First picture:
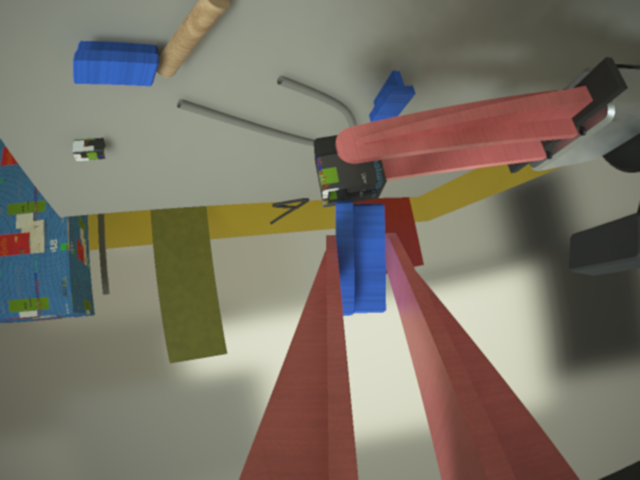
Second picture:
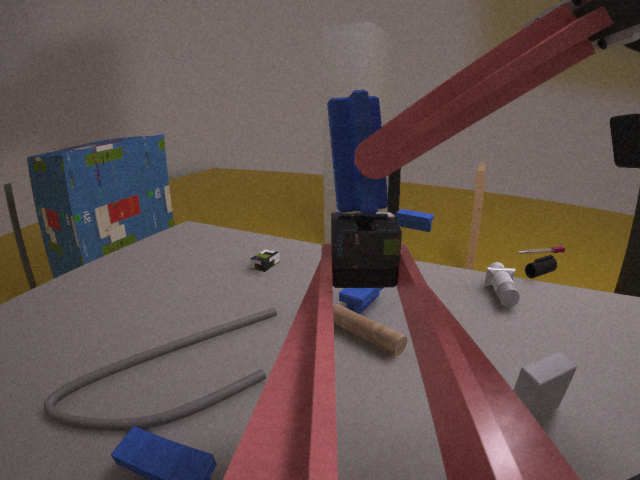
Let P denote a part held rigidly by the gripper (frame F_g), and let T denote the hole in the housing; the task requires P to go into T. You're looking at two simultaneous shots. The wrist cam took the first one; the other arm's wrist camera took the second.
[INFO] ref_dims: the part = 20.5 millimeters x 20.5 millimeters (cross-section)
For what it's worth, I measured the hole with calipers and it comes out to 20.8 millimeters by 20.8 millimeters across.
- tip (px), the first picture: [360, 204]
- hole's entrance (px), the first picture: [353, 194]
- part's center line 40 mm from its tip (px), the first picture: [361, 297]
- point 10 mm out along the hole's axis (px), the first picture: [357, 216]
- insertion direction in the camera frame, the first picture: [-0.18, -0.97, 0.17]
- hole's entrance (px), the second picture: [364, 221]
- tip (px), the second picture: [365, 211]
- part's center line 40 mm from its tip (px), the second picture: [356, 111]
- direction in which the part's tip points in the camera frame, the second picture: [0.09, 0.98, 0.19]
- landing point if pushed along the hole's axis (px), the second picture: [365, 223]
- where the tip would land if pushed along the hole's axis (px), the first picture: [358, 194]

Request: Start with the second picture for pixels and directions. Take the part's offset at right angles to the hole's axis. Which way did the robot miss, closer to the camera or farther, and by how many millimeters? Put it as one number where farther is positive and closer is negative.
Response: -2 mm

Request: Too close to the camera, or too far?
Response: Too close.

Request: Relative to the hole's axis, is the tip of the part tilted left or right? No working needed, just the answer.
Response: right

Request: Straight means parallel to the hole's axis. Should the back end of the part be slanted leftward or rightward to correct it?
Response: It should be slanted rightward.

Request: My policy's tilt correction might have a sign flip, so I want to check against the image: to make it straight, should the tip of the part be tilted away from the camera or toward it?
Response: The tip should be tilted away from the camera.

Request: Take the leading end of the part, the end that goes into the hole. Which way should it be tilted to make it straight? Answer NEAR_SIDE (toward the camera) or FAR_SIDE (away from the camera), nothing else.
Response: FAR_SIDE

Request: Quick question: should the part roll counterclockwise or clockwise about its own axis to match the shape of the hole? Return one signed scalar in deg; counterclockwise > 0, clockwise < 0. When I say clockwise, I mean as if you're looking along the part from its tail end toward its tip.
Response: -6
